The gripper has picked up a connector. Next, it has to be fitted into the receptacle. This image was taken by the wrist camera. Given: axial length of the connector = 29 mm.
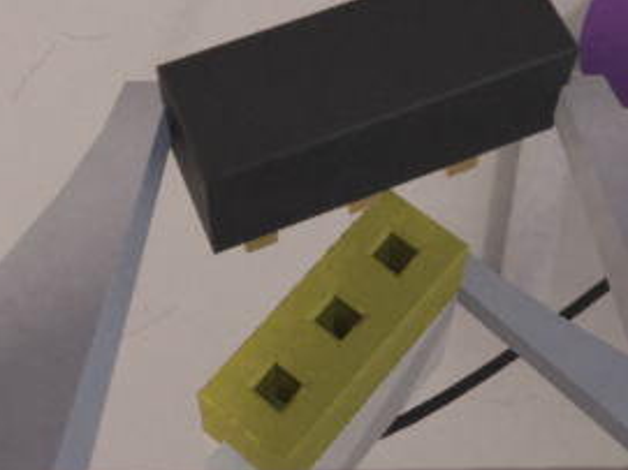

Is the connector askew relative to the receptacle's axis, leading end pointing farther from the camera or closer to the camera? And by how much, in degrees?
2 degrees farther
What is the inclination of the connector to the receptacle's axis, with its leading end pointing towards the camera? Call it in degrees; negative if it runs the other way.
-2
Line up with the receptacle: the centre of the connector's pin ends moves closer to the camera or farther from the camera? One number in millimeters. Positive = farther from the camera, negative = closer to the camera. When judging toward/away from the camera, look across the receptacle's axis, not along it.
-1.5
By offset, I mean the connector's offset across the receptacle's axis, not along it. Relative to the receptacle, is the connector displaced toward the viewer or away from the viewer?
Away from the viewer
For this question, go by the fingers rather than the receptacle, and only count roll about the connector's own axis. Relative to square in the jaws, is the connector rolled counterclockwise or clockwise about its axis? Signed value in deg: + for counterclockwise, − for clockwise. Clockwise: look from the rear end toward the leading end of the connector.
23
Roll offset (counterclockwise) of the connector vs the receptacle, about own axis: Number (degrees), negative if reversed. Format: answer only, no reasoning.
-28
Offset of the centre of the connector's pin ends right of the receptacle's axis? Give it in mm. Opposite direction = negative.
1.3
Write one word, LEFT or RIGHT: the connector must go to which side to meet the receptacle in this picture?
LEFT
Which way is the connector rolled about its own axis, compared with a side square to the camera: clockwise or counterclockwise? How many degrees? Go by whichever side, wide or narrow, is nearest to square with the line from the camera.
28 degrees counterclockwise
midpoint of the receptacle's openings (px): [338, 316]
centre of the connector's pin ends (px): [357, 196]
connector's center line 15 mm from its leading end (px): [363, 130]
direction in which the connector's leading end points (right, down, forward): [-0.04, 0.51, 0.86]
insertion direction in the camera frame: [-0.04, 0.55, 0.84]
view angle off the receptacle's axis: 23 degrees
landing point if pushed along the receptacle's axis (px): [348, 305]
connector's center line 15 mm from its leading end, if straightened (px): [363, 125]
